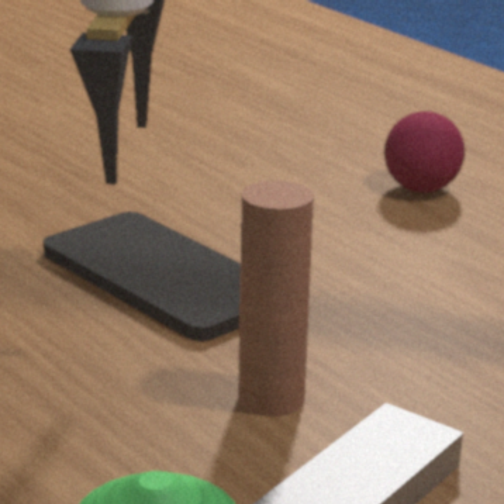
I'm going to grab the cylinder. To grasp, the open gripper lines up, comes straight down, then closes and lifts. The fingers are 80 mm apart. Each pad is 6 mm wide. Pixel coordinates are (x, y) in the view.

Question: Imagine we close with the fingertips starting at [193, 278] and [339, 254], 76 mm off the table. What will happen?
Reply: It's held firmly, and lifts cleanly.
